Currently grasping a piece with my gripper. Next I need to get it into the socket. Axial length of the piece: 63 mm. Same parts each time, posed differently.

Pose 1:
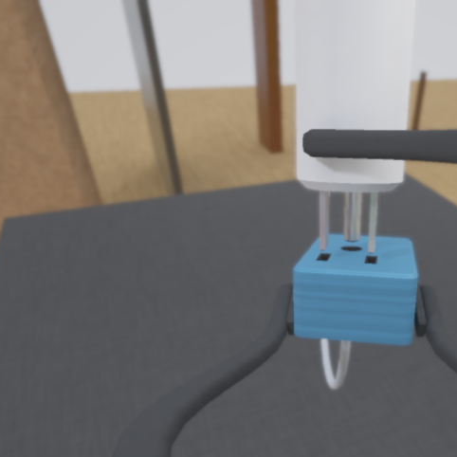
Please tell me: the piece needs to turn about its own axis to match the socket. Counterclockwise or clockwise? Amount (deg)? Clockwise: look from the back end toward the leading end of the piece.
0.0 degrees
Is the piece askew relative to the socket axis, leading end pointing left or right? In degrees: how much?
Right, 0.1 degrees
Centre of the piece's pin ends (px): (349, 245)
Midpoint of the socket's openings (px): (349, 253)
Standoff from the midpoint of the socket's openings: 2.4 mm

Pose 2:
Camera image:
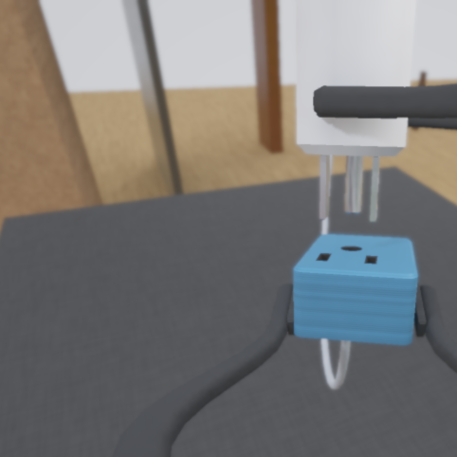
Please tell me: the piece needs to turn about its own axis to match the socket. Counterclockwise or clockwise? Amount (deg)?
0.0 degrees
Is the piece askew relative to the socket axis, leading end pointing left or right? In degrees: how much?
0.0 degrees
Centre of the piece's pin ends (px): (350, 216)
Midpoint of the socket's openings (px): (349, 253)
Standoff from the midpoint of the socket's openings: 10.4 mm

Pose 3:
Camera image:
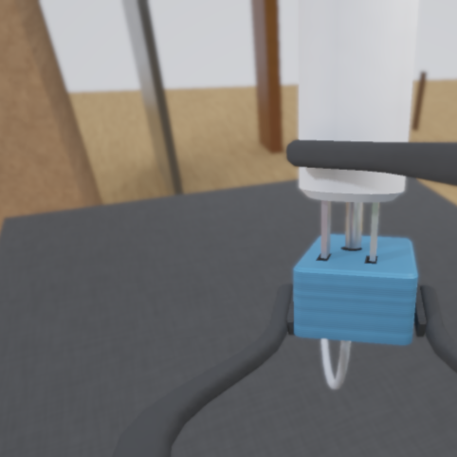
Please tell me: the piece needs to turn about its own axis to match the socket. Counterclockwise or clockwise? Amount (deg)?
0.0 degrees
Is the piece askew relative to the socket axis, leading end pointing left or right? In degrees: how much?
Left, 0.1 degrees
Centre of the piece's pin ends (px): (351, 253)
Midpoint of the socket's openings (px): (349, 253)
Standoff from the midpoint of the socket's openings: 0.2 mm

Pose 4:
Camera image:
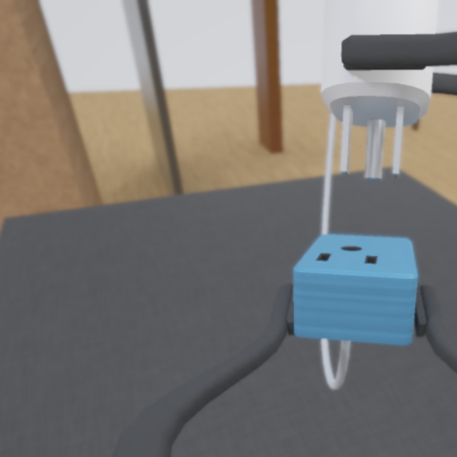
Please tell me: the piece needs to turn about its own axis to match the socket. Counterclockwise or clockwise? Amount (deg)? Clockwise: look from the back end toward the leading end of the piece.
Counterclockwise, 1.2 degrees
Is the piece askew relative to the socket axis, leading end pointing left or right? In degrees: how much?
Left, 1.2 degrees
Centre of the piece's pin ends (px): (371, 177)
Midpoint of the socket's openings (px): (349, 253)
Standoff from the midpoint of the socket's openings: 20.6 mm

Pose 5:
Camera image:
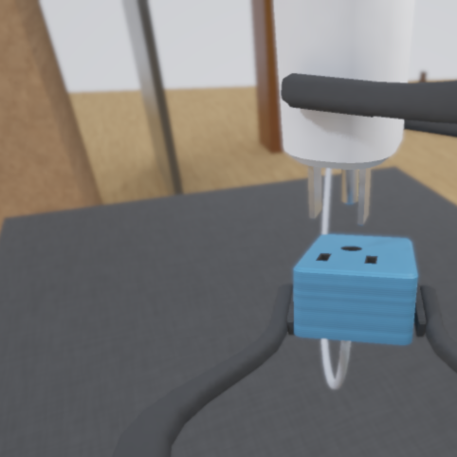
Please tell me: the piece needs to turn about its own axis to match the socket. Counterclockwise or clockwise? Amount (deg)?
Counterclockwise, 7.8 degrees
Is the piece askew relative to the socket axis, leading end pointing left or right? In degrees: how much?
Right, 0.5 degrees
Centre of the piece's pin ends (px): (344, 210)
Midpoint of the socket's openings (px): (349, 253)
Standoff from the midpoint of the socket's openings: 12.0 mm

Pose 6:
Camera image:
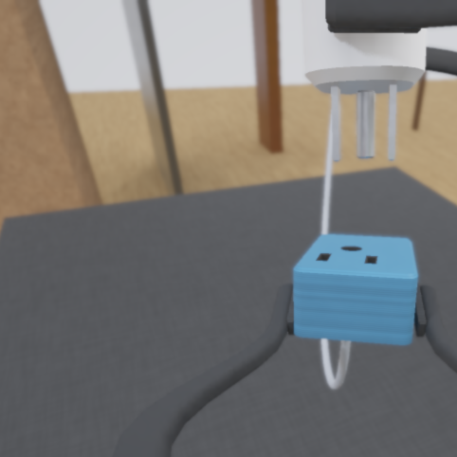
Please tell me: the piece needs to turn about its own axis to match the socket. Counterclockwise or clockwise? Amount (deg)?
Clockwise, 2.0 degrees
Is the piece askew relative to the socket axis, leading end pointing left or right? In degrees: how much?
Right, 2.6 degrees
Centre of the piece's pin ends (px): (364, 159)
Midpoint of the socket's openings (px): (349, 253)
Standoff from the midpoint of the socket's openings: 25.4 mm

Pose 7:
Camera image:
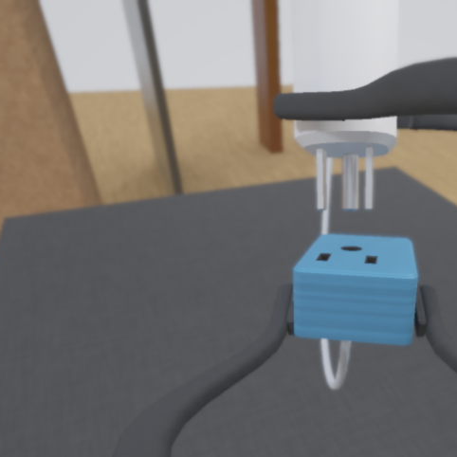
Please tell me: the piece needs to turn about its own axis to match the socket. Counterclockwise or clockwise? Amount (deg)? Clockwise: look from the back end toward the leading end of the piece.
Counterclockwise, 0.7 degrees
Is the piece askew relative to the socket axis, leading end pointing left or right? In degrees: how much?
Right, 2.1 degrees
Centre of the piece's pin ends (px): (347, 210)
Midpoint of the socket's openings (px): (349, 253)
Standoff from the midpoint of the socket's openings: 11.2 mm

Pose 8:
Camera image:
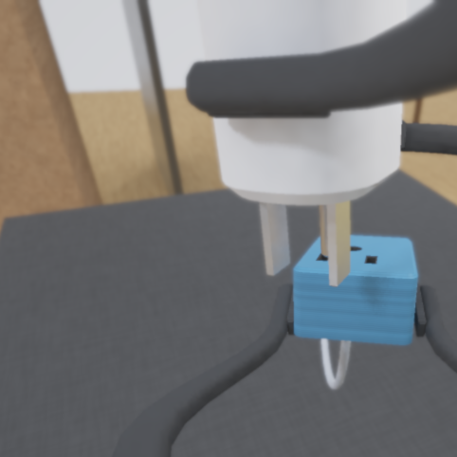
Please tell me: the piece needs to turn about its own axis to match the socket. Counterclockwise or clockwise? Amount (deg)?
Counterclockwise, 15.4 degrees
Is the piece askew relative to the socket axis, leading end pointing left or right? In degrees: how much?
Right, 2.5 degrees
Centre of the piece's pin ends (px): (320, 264)
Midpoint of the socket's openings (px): (349, 253)
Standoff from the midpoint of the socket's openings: 6.3 mm
